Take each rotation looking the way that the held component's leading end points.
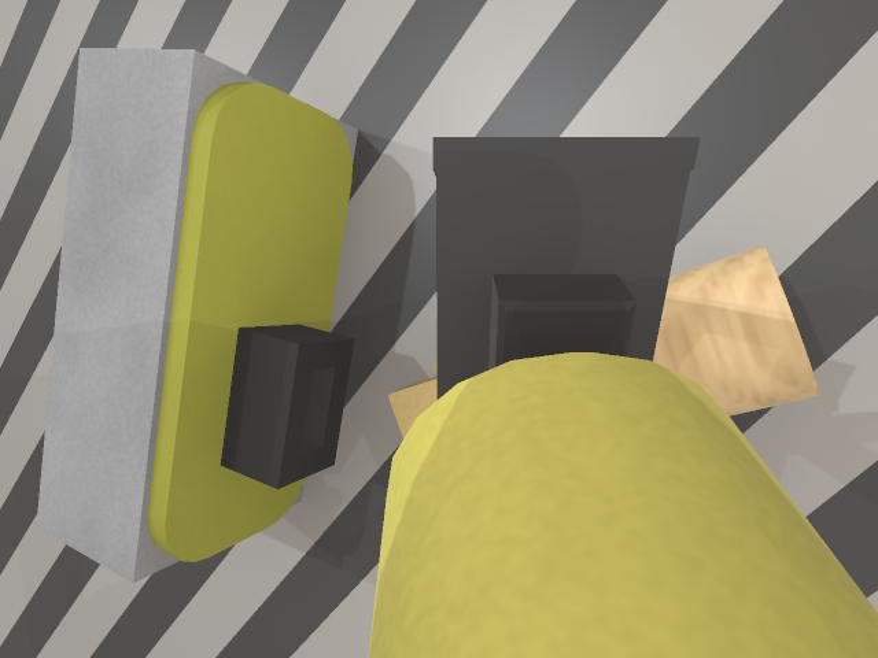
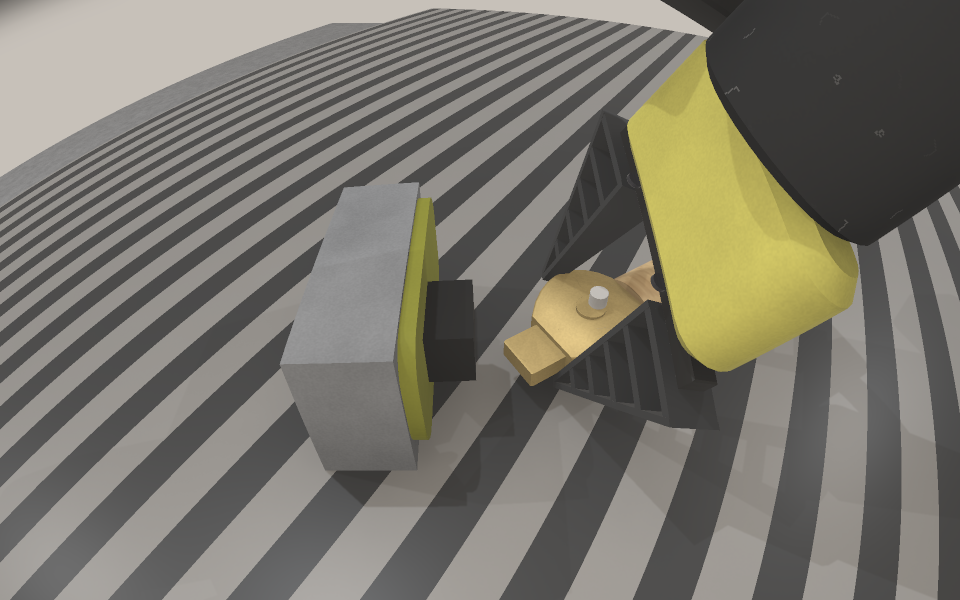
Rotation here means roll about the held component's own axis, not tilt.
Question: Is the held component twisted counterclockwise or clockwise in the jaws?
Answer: clockwise
